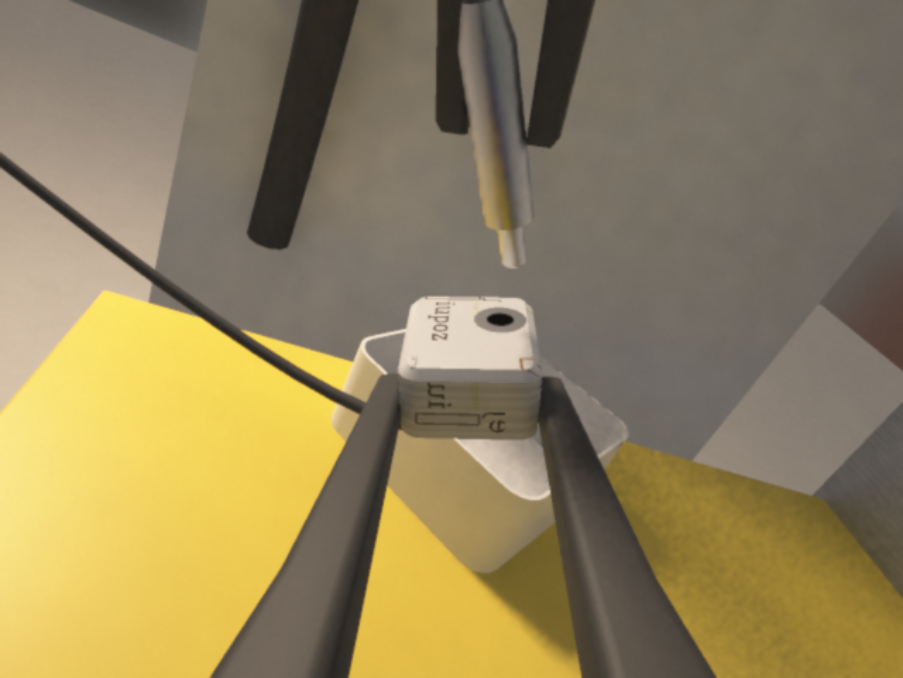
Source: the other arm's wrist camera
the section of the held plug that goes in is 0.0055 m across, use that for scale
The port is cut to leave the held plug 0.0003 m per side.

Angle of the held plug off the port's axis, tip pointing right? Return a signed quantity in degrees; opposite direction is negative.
8.9
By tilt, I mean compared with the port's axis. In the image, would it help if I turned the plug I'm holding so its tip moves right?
No
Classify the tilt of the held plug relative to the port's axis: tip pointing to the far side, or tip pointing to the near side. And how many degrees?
Far side, 7.7°
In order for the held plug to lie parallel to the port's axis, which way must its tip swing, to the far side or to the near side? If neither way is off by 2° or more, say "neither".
Near side
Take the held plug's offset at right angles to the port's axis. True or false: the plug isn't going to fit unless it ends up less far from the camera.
True
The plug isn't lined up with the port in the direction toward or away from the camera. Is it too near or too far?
Too far
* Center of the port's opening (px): [500, 319]
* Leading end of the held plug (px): [514, 263]
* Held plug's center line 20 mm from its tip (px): [503, 177]
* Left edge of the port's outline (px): [486, 319]
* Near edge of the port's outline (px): [499, 326]
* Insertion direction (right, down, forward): [0.00, 0.86, 0.51]
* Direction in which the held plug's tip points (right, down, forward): [0.17, 0.78, 0.60]
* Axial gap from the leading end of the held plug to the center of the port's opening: 11.9 mm
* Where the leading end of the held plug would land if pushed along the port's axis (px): [512, 312]
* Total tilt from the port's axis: 11.8°
